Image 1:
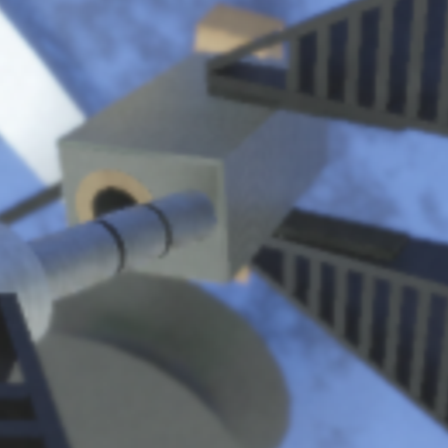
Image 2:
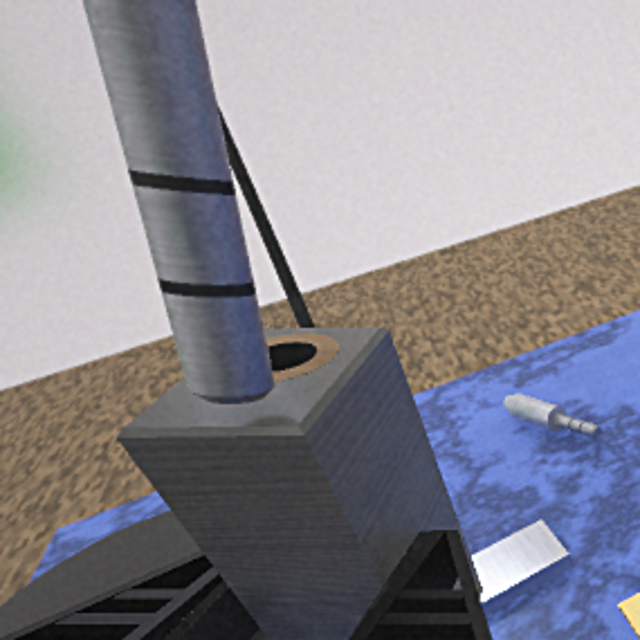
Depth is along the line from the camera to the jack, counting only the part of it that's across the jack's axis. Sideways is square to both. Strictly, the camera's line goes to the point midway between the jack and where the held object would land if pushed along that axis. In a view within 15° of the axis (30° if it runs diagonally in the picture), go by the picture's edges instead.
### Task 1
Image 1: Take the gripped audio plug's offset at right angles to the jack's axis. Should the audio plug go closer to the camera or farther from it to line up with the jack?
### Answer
Farther
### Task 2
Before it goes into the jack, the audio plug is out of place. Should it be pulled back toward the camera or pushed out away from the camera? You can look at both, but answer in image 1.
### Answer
Pushed out
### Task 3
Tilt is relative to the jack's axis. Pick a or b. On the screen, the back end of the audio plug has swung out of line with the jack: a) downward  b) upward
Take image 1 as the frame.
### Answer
b
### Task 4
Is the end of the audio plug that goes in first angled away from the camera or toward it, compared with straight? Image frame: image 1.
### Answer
toward
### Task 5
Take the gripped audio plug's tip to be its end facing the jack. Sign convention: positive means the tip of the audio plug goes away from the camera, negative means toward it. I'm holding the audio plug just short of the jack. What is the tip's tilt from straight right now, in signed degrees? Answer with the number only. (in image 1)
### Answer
-6
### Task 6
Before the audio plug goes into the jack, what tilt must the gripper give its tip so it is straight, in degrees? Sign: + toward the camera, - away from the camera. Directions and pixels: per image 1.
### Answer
-6°
